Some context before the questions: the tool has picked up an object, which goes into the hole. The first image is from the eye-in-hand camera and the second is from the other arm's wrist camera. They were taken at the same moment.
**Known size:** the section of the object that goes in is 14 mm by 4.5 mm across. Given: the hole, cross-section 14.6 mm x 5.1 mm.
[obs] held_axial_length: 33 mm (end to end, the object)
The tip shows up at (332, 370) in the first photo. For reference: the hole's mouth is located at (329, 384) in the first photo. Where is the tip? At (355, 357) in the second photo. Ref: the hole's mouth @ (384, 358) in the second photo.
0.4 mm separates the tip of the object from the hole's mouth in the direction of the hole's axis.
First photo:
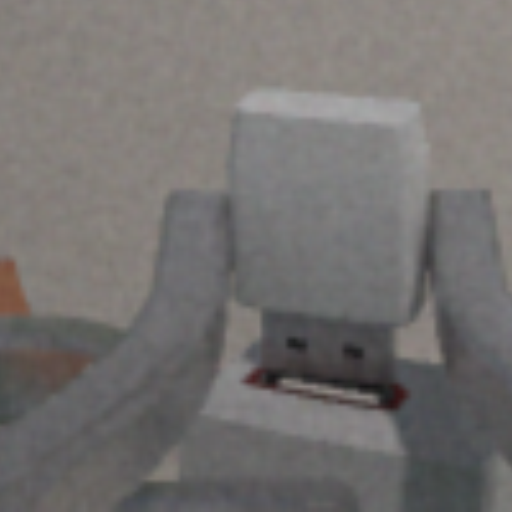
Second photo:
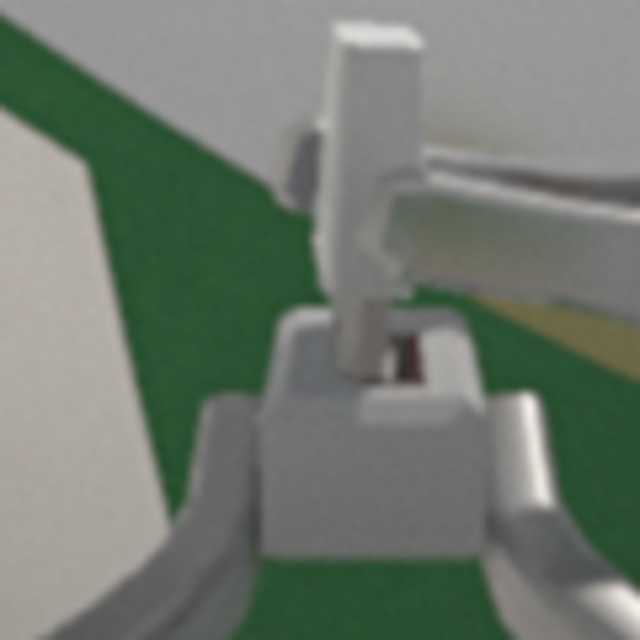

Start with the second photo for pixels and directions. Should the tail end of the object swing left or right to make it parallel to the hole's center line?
left

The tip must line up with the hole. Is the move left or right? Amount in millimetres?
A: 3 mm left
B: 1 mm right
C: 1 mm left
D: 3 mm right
D

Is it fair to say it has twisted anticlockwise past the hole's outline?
Yes

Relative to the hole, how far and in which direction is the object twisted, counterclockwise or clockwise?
It's twisted 4.9° counterclockwise.

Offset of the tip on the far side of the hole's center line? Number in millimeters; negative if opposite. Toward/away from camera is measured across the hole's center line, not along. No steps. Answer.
-1

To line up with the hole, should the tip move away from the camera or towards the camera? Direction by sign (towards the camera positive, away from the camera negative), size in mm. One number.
-1

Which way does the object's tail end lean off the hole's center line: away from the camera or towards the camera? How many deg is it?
towards, 0.2°
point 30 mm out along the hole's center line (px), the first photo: (332, 136)
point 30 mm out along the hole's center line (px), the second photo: (384, 64)
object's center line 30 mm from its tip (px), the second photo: (375, 62)
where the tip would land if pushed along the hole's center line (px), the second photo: (355, 360)
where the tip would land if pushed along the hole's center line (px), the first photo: (332, 373)
